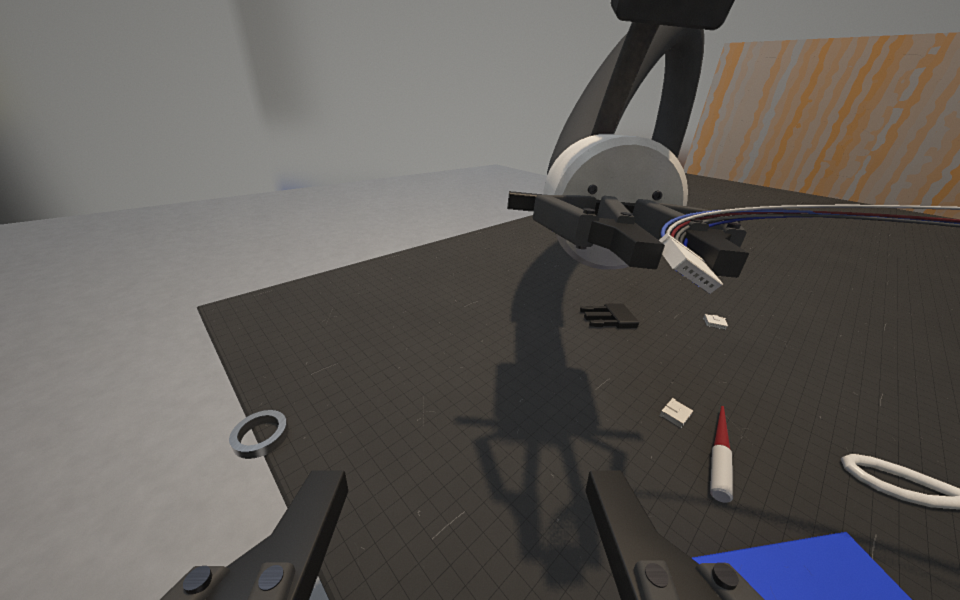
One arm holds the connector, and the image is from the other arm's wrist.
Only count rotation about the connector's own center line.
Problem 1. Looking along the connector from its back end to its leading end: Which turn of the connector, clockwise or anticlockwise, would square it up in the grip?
clockwise
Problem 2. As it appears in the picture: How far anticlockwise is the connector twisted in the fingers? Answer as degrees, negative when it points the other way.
-28
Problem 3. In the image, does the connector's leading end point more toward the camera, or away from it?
toward
